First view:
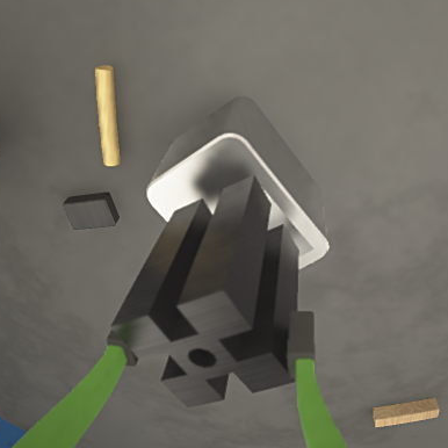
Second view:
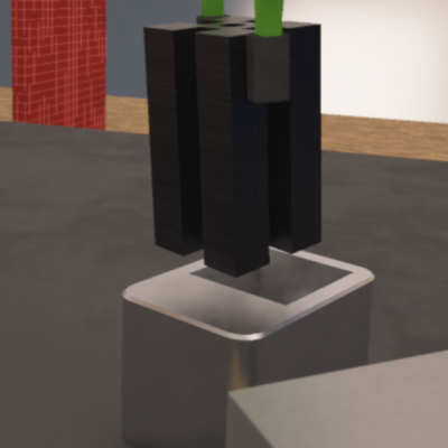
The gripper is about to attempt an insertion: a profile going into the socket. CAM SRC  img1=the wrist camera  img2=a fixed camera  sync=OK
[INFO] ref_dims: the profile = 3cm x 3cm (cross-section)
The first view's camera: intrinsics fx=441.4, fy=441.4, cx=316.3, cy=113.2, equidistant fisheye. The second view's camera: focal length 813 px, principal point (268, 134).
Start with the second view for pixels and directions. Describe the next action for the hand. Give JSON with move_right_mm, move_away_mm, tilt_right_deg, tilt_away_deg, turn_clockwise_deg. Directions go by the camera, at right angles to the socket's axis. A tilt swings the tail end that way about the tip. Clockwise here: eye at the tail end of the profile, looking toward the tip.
{"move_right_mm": 9.3, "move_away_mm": 7.2, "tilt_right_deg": 3, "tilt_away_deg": 4, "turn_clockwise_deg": -8}

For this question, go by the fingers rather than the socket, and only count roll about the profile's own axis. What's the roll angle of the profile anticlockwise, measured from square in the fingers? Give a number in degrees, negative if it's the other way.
26

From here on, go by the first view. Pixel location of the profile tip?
(236, 231)

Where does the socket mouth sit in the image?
(252, 240)

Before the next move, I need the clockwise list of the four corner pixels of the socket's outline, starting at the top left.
(190, 229), (261, 186), (314, 249), (244, 285)

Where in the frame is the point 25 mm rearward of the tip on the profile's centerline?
(223, 277)

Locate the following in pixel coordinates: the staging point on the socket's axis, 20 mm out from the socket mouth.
(248, 277)

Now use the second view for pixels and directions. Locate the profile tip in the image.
(238, 243)

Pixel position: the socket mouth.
(272, 272)

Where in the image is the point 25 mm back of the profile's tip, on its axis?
(235, 148)

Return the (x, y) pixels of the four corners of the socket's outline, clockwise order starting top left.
(188, 273), (261, 246), (354, 272), (286, 305)

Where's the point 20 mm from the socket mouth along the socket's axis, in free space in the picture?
(276, 200)

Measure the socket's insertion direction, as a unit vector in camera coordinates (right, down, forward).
[-0.04, 0.98, 0.18]

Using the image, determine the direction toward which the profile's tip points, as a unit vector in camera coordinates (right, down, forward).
[0.02, 0.97, 0.24]

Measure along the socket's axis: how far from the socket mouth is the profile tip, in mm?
10.1 mm

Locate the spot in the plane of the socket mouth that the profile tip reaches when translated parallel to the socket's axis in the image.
(236, 281)

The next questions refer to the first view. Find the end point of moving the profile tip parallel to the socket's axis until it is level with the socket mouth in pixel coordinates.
(239, 214)

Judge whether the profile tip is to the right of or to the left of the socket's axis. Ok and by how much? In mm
5.7 mm left
